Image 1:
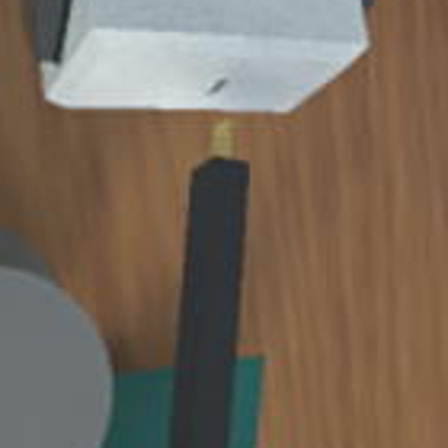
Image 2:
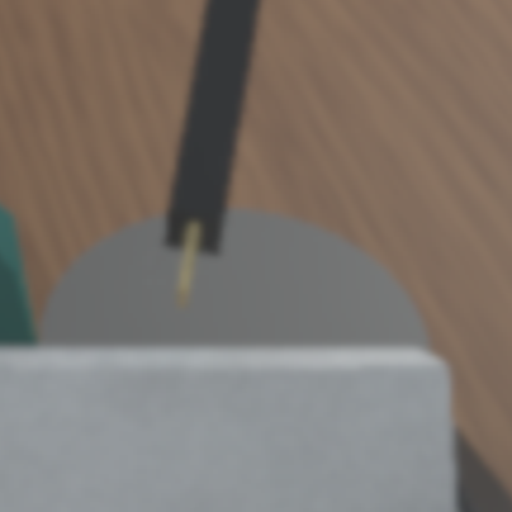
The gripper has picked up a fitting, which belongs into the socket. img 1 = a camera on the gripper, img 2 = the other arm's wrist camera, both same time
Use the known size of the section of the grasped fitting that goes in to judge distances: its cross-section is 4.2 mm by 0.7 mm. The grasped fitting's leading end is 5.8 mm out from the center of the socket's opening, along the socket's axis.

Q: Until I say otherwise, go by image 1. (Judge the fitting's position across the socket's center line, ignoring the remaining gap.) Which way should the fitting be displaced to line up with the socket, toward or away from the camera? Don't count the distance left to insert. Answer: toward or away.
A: away
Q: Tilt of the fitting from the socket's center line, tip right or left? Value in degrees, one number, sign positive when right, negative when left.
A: 11
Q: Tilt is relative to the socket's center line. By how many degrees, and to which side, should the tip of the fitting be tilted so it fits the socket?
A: 11° to the left
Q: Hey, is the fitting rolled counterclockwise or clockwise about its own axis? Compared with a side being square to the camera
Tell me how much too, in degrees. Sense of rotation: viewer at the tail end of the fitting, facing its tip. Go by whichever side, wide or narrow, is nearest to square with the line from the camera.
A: Hard to tell from this view: somewhere between 32° clockwise and 10° counterclockwise. A closer look or another angle would help.
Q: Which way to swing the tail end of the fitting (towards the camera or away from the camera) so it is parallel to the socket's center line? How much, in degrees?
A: Away, 2°
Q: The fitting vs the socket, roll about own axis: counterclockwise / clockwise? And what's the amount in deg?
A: Hard to tell from this view: probably between 12° clockwise and 26° counterclockwise. I'd look again from closer, or from another side.
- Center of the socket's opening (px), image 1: [217, 86]
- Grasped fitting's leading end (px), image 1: [223, 123]
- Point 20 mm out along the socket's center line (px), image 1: [237, 245]
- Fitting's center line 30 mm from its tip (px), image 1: [203, 376]
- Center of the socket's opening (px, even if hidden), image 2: [165, 381]
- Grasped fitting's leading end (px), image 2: [182, 298]
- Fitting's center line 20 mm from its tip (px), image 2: [222, 67]
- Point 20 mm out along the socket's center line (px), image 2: [163, 136]
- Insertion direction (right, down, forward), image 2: [0.00, 0.93, -0.37]
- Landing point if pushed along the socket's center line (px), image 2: [183, 372]
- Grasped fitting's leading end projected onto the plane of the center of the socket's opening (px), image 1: [217, 78]
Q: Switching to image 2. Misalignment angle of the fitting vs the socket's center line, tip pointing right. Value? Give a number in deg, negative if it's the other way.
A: -10
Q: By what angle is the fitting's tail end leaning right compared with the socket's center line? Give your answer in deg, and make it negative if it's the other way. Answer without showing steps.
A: 10
